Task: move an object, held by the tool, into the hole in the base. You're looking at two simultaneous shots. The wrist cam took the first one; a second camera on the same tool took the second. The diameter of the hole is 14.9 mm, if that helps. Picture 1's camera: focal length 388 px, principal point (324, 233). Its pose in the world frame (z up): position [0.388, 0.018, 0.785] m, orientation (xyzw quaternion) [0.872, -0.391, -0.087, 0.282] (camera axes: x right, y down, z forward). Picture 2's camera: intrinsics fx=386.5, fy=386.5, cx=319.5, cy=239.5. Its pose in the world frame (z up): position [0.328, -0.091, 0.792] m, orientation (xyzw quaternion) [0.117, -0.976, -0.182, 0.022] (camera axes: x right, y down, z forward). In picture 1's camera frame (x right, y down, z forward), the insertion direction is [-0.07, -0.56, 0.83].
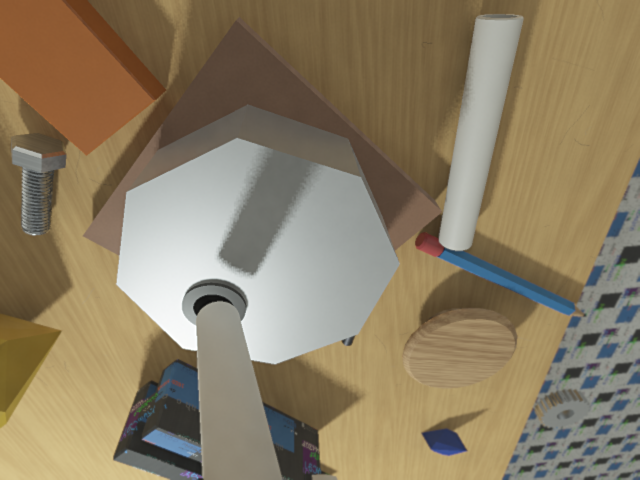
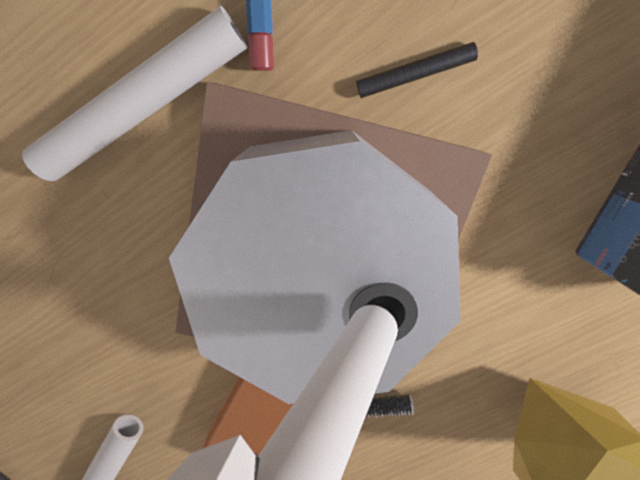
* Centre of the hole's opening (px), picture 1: (214, 309)
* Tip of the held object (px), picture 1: (218, 321)
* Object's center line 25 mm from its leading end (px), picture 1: (224, 364)
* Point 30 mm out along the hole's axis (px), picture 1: (197, 380)
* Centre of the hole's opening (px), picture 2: (383, 315)
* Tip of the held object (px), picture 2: (373, 327)
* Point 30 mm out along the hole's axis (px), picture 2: (401, 376)
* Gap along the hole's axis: 9 mm
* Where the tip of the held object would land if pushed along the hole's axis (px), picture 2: (370, 311)
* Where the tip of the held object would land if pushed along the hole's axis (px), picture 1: (222, 302)

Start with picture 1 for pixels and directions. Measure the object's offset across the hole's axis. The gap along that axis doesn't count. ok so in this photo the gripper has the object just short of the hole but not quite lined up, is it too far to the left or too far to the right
too far to the right

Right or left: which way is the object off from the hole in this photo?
It's off to the right.

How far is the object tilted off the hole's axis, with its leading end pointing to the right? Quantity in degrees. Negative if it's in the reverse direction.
-10

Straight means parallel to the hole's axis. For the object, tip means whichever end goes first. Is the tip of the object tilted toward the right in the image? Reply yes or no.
no

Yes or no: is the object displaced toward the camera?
Yes

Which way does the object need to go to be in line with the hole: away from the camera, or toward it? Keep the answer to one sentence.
It needs to go away from the camera.

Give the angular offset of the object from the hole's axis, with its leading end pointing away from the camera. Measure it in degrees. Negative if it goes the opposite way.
+20

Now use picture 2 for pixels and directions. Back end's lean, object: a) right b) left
b

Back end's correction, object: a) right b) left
a
